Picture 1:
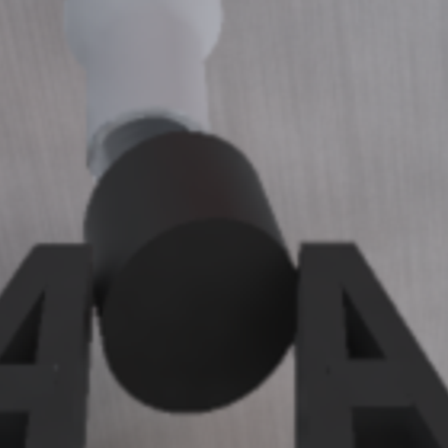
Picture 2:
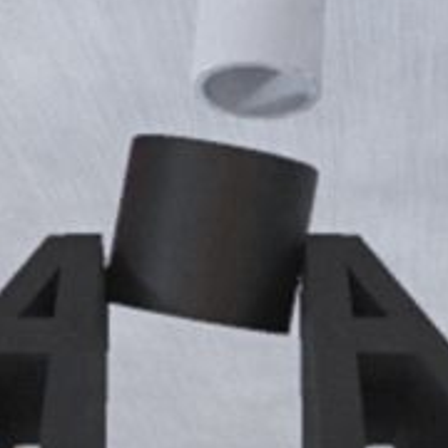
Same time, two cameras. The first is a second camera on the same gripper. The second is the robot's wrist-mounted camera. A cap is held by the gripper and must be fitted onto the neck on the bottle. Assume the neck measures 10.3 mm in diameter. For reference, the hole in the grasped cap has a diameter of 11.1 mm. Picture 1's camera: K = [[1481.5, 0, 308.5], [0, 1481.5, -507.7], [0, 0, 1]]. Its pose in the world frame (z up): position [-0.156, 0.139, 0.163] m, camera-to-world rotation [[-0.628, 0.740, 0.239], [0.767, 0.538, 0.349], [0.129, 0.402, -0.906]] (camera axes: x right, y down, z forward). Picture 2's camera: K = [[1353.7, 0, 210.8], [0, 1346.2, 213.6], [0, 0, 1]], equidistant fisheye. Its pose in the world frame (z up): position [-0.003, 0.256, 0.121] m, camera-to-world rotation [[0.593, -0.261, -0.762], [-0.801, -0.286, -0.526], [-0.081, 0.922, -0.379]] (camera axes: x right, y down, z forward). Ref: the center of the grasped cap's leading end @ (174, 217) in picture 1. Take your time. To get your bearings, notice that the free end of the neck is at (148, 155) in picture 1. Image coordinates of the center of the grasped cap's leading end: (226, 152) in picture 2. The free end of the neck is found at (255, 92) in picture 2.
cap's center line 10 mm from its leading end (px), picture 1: (196, 292)
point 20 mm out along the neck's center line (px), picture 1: (157, 385)
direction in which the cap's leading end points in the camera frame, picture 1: [-0.24, -0.08, 0.97]
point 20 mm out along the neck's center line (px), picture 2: (236, 335)
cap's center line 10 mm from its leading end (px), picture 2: (202, 281)
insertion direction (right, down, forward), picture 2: [0.08, -0.92, 0.38]
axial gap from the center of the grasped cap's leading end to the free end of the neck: 6 mm
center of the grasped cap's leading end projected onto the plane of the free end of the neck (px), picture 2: (231, 86)
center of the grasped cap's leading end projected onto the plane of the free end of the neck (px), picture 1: (171, 159)
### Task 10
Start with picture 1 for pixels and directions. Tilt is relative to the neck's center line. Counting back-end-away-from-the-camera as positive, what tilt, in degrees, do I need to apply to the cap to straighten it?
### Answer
19 degrees
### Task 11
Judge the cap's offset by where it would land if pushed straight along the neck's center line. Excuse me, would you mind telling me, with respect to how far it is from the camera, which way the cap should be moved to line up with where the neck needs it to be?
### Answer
Nearer the camera
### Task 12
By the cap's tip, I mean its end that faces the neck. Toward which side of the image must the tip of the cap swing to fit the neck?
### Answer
Right
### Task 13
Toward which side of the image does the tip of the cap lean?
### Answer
Left
